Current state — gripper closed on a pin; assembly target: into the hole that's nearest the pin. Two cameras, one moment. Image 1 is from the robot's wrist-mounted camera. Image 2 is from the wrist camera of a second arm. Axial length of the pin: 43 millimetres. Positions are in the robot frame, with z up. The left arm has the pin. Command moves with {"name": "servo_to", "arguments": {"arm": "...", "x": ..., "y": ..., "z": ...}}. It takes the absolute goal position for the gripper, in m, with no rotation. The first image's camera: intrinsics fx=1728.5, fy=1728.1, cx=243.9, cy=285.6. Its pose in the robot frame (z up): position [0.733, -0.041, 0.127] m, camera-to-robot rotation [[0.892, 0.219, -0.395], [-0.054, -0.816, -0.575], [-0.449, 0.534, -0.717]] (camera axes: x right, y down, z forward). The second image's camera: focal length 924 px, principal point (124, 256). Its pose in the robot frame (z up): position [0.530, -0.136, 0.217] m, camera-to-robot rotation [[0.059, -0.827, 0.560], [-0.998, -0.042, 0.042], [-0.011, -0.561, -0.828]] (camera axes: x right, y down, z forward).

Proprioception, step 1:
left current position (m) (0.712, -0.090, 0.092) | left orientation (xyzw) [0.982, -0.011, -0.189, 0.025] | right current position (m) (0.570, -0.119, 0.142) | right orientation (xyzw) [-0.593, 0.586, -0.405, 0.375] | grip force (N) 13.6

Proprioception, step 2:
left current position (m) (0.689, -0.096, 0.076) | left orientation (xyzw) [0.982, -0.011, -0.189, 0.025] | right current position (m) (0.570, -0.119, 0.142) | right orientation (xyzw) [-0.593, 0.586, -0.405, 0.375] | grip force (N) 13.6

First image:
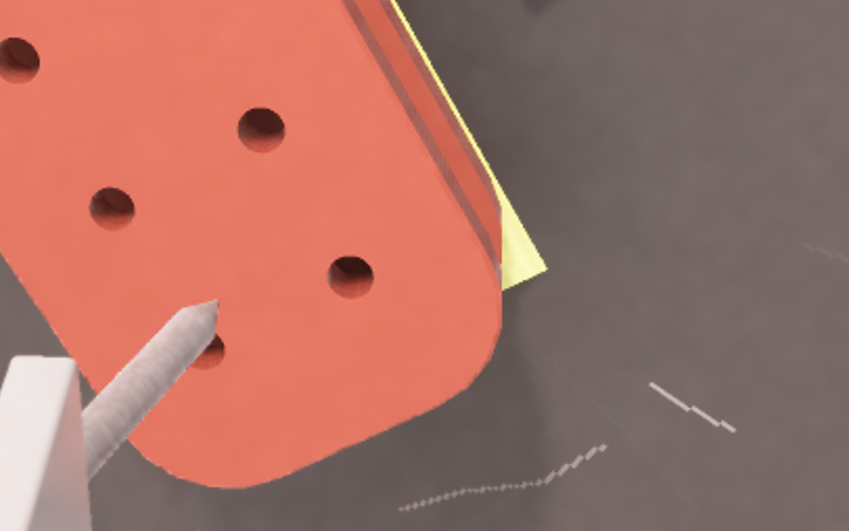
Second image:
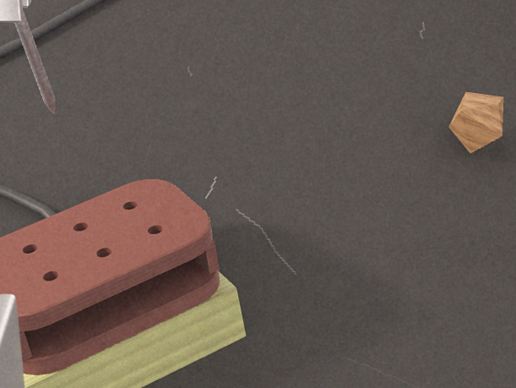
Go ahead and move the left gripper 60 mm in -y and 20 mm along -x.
{"name": "servo_to", "arguments": {"arm": "left", "x": 0.669, "y": -0.156, "z": 0.076}}

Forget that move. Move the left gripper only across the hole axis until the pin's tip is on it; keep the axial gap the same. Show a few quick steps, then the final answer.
Now at (0.689, -0.096, 0.076)
Move by (-0.001, 0.001, 0.000)
x: 0.689 - 0.001 = 0.688
y: -0.096 + 0.001 = -0.095
z: 0.076 + 0.000 = 0.076
Answer: {"name": "servo_to", "arguments": {"arm": "left", "x": 0.688, "y": -0.095, "z": 0.076}}
